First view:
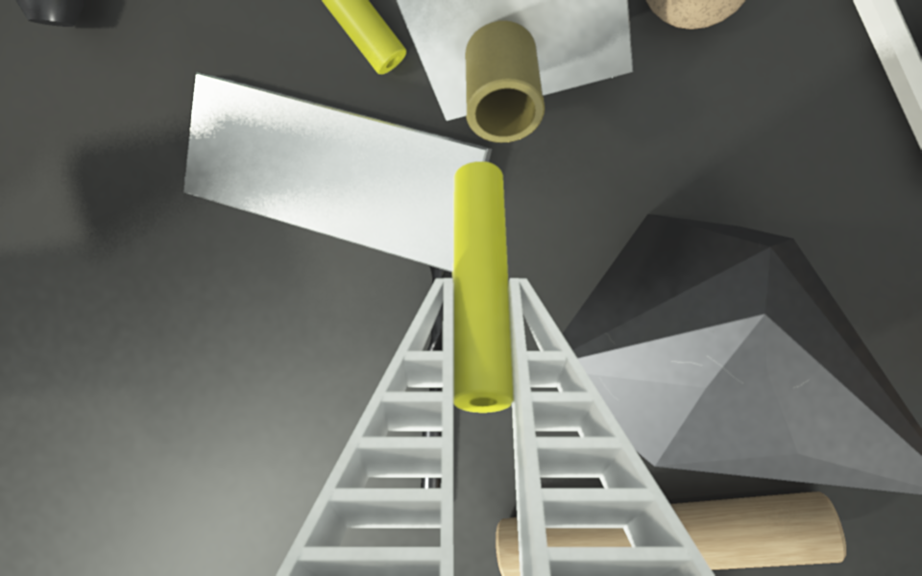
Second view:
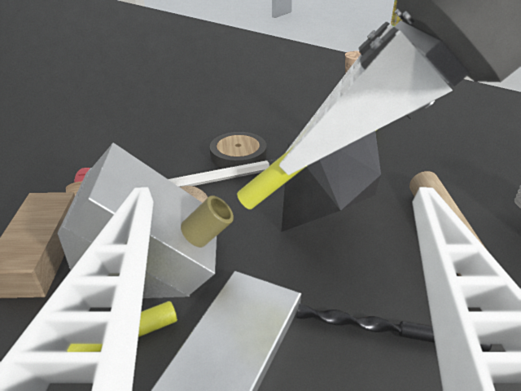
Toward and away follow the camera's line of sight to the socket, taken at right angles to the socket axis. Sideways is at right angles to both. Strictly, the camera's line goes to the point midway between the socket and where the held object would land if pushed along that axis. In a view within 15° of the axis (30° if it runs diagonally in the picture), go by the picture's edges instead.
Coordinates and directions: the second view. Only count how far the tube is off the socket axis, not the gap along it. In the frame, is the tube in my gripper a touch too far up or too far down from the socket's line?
down

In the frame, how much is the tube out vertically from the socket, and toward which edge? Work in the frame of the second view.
5 mm, toward the bottom edge

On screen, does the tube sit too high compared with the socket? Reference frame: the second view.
No

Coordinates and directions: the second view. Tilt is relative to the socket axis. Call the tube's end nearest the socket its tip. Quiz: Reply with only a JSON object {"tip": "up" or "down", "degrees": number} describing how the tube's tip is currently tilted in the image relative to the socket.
{"tip": "up", "degrees": 3}

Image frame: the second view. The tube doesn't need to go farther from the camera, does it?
Yes, it does.
